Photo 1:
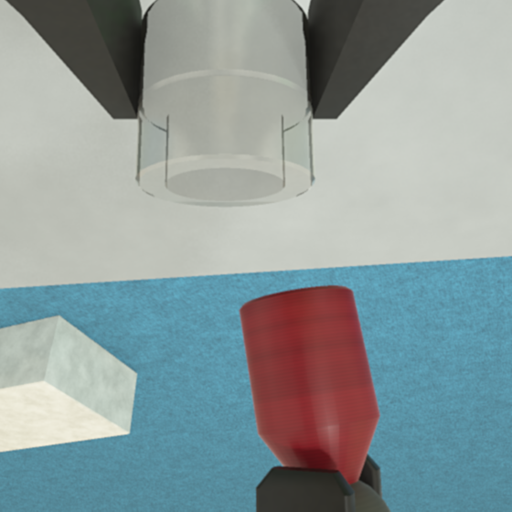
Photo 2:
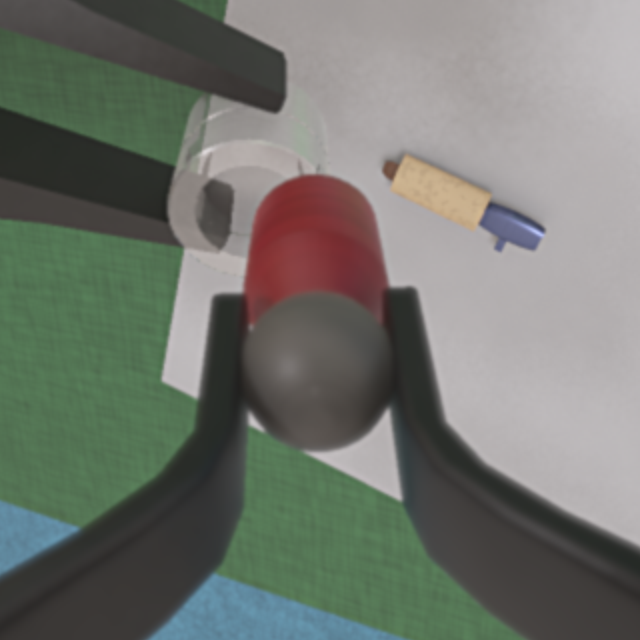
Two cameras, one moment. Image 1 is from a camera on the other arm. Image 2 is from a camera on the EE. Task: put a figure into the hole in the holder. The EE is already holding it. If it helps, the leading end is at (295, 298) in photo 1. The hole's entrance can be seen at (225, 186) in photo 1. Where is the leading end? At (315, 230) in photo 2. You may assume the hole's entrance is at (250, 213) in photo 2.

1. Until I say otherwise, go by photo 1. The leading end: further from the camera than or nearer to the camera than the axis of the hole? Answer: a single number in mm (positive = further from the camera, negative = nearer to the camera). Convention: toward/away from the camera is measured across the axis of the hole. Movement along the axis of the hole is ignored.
6.4

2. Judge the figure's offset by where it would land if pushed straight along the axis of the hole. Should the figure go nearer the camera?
Yes

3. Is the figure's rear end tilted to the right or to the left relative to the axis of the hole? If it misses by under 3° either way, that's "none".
right

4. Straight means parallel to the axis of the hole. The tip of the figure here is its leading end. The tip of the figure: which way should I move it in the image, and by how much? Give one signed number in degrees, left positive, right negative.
-8°

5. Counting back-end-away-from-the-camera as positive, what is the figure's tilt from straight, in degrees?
-4 degrees

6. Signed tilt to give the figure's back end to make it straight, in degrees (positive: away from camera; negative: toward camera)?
+4°
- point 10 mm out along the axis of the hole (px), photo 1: (225, 261)
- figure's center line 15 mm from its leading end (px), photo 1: (316, 414)
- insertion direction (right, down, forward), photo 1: [0.00, -0.96, 0.27]
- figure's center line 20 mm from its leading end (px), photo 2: (316, 316)
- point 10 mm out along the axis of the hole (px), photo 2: (246, 255)
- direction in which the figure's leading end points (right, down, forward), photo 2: [0.01, -0.37, 0.93]
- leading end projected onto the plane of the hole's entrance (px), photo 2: (312, 172)
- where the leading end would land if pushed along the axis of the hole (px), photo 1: (291, 197)

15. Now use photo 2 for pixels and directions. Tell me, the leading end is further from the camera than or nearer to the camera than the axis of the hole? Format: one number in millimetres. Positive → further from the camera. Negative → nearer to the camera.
-7.0

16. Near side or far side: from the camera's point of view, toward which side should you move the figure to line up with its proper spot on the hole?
Far side
